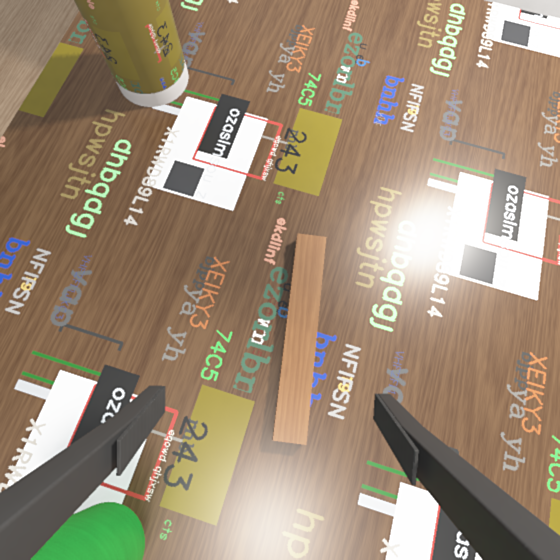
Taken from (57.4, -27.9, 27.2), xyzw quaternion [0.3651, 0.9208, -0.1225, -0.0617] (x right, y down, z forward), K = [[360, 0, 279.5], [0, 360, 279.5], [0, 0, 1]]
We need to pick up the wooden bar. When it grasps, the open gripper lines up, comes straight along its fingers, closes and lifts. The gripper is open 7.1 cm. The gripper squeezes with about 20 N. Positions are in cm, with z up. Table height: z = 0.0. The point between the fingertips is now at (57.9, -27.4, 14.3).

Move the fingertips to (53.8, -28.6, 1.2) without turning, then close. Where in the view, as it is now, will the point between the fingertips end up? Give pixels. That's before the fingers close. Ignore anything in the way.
(301, 337)

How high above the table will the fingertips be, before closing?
1.2 cm

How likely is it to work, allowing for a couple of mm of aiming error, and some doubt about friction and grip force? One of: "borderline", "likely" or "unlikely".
likely

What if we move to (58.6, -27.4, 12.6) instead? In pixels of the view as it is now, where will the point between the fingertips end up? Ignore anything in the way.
(258, 411)

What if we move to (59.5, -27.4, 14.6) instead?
(233, 439)

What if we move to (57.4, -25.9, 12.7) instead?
(307, 418)

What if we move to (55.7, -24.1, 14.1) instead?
(382, 427)
